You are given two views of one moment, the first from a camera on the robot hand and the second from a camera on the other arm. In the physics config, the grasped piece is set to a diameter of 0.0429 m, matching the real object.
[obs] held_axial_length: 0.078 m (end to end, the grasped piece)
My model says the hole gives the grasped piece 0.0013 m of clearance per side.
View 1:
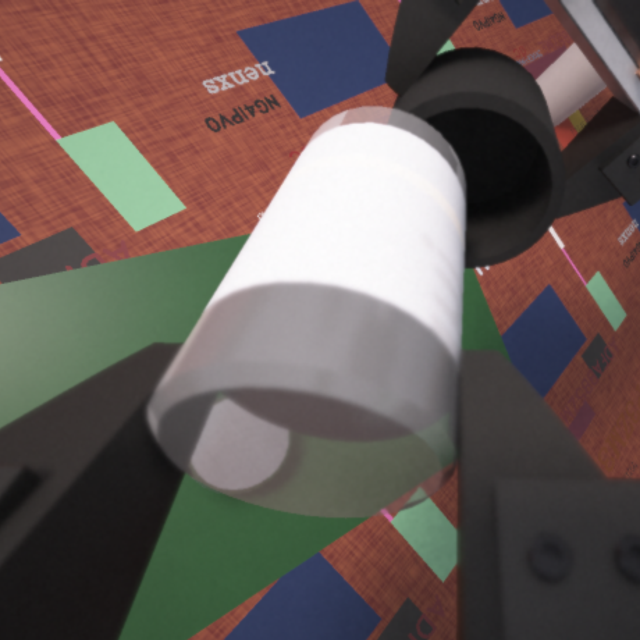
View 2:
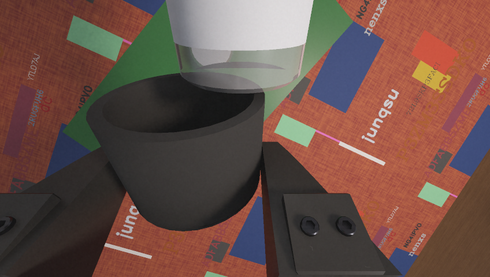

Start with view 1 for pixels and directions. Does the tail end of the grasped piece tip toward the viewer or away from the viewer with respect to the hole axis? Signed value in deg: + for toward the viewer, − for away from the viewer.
0

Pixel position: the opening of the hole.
(468, 194)

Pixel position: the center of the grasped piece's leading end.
(385, 188)

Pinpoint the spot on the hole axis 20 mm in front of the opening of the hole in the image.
(467, 237)

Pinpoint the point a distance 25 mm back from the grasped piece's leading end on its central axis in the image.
(369, 243)

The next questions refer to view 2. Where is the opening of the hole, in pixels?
(184, 94)

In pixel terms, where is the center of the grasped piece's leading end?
(240, 73)

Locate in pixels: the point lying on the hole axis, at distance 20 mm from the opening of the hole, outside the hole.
(170, 22)

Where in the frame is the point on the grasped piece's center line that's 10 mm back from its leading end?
(240, 44)

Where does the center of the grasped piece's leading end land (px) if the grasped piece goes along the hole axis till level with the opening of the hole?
(240, 81)

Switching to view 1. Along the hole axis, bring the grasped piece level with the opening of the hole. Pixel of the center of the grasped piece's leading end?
(387, 182)

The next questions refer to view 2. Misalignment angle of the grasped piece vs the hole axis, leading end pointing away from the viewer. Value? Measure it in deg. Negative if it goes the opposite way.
0

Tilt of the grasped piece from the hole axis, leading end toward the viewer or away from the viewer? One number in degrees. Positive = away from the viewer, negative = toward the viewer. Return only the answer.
0
